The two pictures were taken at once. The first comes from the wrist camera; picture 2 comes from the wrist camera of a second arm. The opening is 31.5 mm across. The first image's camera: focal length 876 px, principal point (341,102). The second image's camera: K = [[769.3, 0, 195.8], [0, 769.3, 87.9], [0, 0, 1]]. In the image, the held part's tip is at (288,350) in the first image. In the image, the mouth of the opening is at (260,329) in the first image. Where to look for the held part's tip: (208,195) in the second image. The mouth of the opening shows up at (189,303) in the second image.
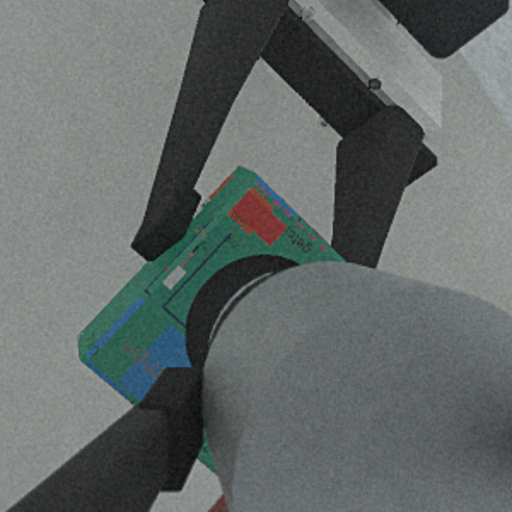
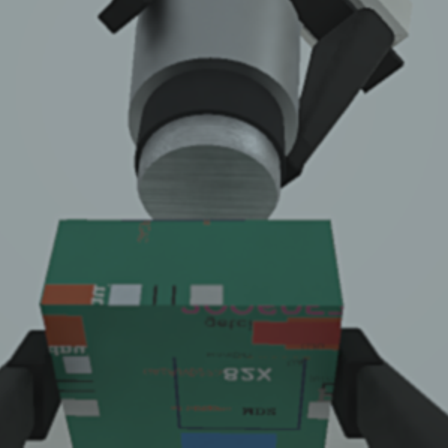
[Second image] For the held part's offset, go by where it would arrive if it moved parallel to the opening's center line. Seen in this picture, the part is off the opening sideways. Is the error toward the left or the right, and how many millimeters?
Toward the right, 3 mm
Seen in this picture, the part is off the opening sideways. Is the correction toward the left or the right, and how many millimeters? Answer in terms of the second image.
Toward the left, 3 mm
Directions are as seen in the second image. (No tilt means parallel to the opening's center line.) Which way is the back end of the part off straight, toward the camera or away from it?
Toward the camera, by 1.9°.
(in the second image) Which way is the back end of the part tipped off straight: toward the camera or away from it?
The back end is tipped toward the camera.
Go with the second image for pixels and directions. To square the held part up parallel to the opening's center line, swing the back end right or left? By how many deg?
Left, 1.5°
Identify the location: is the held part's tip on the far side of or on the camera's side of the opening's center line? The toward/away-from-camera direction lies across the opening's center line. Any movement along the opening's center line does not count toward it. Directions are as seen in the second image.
Camera's side
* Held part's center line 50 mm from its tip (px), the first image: (390,449)
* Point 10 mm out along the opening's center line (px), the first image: (271,342)
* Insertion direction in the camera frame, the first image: [-0.31, -0.02, 0.95]
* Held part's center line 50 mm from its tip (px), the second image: (216,54)
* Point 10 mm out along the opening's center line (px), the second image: (191,261)
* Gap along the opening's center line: 0.026 m
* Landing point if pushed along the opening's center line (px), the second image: (205,297)
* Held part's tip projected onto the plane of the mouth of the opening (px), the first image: (256,314)
